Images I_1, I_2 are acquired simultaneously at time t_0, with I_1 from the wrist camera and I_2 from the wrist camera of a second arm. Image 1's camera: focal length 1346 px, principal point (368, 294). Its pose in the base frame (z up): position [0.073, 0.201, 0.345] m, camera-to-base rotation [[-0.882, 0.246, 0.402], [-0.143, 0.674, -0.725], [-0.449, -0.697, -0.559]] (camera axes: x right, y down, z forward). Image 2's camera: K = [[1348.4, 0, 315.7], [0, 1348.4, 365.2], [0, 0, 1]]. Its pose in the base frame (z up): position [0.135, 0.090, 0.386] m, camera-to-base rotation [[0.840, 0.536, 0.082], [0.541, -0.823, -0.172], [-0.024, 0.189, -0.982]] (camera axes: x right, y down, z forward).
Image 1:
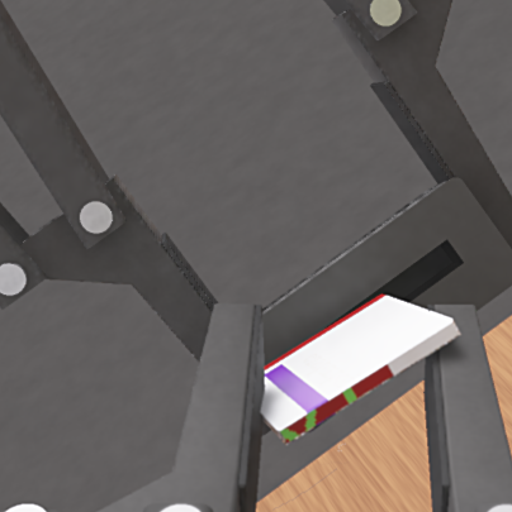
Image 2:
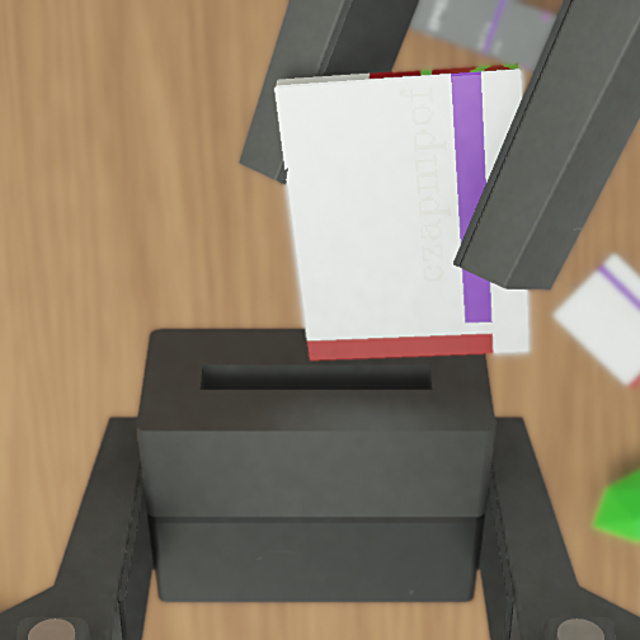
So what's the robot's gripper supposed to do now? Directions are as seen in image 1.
Swing the grasped object's rear end 11° left and 4° up in the image, pivoting on its leading end. Turn it 5° counterclockwise, as seen from its rear end. Move the grasped object 10 mm right and 5 mm up in the image. Then slide it straight in.

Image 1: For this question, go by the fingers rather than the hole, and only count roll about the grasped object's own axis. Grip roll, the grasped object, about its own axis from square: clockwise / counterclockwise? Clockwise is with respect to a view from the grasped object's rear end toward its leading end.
counterclockwise
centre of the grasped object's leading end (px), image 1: (312, 345)
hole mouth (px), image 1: (381, 304)
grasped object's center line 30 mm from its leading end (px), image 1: (366, 379)
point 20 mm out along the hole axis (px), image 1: (394, 309)
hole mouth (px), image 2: (316, 377)
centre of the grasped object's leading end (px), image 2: (418, 352)
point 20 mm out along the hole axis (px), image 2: (316, 233)
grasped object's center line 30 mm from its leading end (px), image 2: (398, 93)
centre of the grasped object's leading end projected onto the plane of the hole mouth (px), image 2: (416, 386)
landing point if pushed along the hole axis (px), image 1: (311, 343)

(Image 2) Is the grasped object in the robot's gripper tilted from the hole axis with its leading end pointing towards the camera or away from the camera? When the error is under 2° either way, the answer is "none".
towards

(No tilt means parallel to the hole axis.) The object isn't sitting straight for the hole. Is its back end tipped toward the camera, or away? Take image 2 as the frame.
Away

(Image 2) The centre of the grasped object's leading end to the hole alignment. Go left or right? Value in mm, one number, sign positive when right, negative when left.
-11
